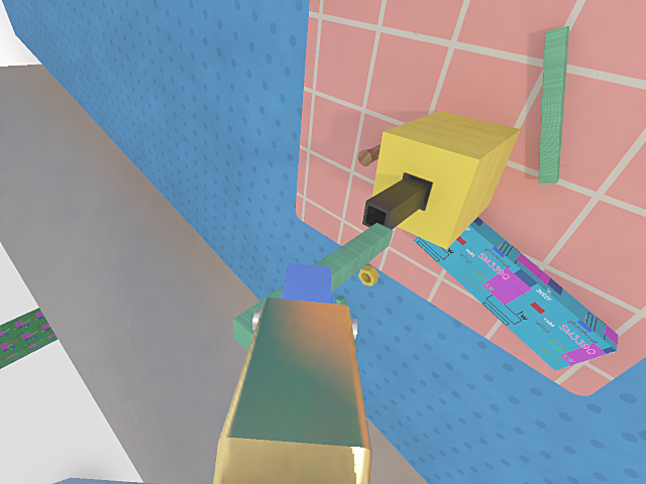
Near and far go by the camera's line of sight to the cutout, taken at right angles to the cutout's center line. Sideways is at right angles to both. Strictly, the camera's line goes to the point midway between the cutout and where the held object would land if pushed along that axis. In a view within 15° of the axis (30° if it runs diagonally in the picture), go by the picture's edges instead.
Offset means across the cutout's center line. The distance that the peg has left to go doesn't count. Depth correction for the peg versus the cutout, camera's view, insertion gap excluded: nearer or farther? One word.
farther
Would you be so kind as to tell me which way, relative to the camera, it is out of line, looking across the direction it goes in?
Toward the camera
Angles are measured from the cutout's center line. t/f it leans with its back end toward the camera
true
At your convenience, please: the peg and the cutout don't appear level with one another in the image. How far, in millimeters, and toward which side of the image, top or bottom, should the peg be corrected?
Toward the top, 8.6 mm
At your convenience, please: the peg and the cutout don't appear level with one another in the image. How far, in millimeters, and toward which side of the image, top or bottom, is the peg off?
Toward the bottom, 8.6 mm
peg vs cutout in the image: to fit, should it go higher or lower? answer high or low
high
